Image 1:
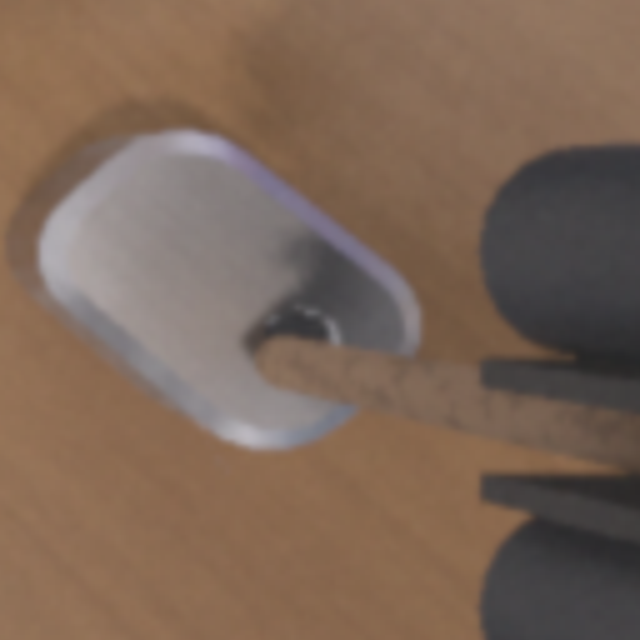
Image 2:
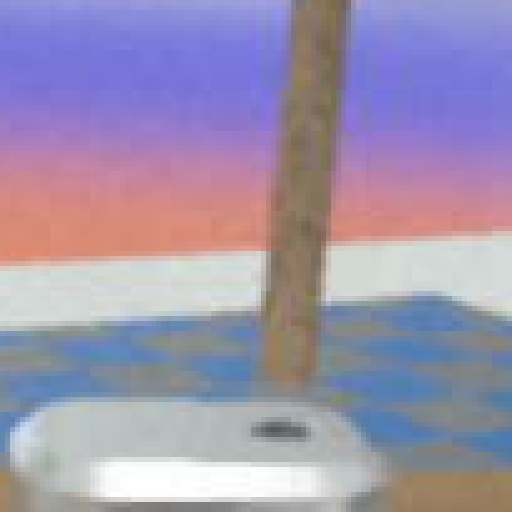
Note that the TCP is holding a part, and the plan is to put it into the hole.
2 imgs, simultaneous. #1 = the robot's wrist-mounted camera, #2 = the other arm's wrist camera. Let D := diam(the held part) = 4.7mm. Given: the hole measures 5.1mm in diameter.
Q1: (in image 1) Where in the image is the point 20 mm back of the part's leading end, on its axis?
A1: (426, 391)
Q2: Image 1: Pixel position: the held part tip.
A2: (285, 363)
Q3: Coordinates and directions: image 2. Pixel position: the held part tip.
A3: (283, 381)
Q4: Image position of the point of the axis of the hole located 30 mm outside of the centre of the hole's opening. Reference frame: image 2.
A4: (305, 61)
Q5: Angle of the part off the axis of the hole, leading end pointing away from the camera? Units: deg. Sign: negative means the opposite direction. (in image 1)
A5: -5.3
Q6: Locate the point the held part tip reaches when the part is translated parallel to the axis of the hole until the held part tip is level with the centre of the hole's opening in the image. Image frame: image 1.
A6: (264, 356)
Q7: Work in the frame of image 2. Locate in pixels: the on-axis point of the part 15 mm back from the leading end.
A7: (302, 192)
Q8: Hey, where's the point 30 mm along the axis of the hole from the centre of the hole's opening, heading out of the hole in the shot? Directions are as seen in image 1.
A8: (471, 388)
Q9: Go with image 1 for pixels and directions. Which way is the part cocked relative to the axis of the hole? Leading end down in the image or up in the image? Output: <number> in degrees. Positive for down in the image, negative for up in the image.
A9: 3.9
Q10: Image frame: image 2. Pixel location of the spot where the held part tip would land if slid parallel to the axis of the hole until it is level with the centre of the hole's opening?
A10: (279, 441)
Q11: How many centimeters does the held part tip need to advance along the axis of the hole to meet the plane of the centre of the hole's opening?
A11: 0.50 cm
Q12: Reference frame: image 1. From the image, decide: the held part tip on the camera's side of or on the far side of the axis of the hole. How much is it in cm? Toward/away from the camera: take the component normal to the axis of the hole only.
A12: 0.20 cm to the camera's side
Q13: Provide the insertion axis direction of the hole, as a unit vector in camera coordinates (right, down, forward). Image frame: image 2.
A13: [-0.06, 0.99, 0.12]
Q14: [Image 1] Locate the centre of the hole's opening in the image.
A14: (300, 338)
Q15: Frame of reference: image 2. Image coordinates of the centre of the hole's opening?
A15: (281, 429)
